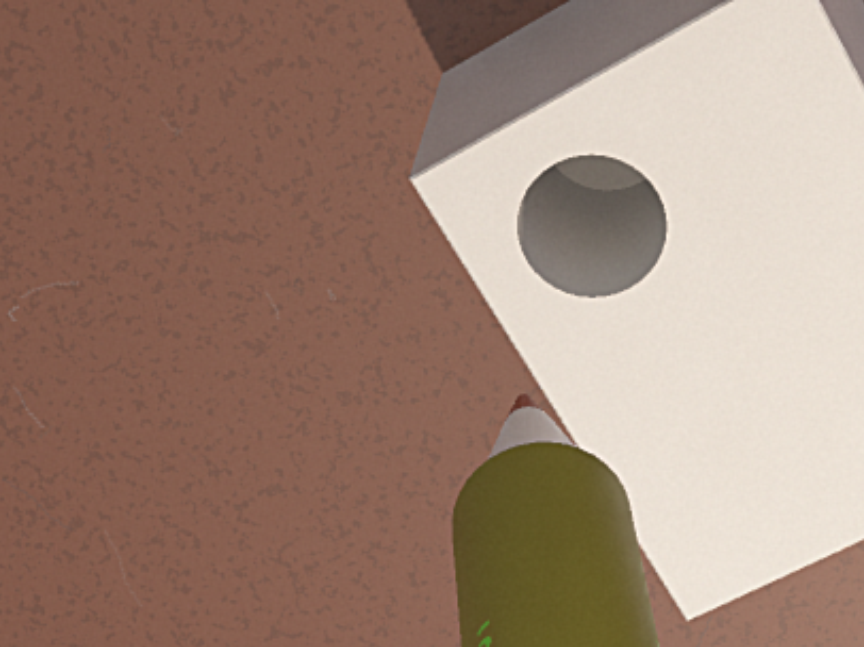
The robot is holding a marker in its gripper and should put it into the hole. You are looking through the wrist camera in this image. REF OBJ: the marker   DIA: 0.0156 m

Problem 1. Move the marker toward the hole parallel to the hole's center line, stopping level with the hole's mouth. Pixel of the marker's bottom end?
(576, 117)

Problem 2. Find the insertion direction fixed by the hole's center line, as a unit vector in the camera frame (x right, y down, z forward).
[0.11, -0.57, 0.82]

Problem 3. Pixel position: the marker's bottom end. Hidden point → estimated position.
(524, 401)

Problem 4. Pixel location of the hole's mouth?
(591, 227)

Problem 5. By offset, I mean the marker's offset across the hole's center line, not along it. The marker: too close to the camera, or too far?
Too close

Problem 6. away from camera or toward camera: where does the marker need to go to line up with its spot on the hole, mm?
away from camera, 13.2 mm

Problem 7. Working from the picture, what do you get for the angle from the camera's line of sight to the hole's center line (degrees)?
22.1°

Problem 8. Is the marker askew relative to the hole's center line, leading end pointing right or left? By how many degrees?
Left, 7.9°

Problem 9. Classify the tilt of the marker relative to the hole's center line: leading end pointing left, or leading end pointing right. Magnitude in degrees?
Left, 7.9°

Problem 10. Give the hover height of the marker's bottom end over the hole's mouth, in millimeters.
77.2 mm

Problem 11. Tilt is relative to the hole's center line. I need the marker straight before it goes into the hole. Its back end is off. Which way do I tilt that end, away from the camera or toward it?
Away from the camera.

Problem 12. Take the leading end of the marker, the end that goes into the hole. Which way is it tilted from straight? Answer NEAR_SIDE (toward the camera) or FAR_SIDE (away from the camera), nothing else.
FAR_SIDE
